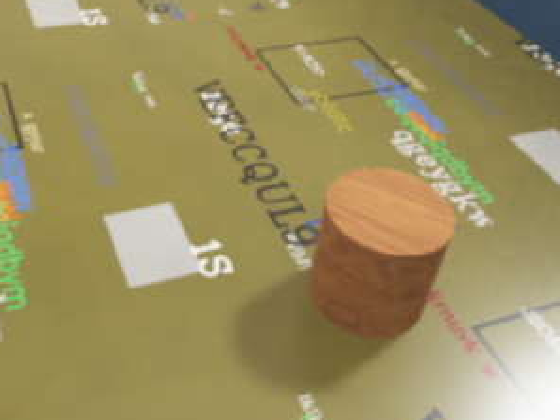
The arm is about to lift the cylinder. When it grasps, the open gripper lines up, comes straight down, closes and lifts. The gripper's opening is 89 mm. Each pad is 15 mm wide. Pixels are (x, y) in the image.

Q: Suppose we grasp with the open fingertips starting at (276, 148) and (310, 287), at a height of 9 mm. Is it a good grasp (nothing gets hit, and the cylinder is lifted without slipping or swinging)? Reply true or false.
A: false
